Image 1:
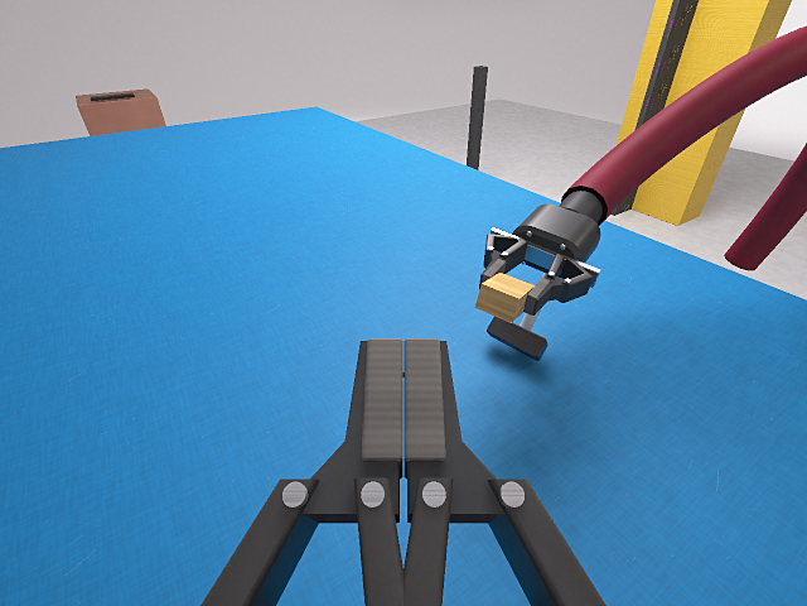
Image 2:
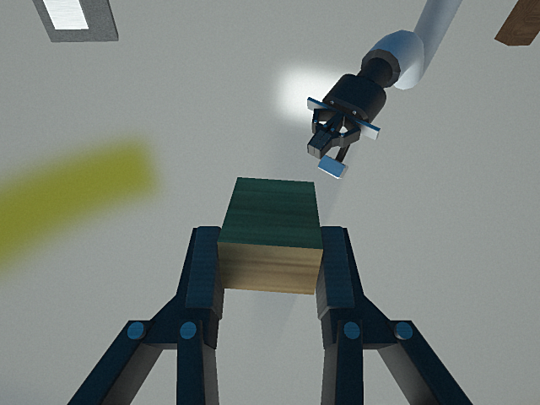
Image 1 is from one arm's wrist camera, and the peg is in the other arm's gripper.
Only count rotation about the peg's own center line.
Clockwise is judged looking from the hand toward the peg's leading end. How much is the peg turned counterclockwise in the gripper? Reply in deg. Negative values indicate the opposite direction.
-2.3
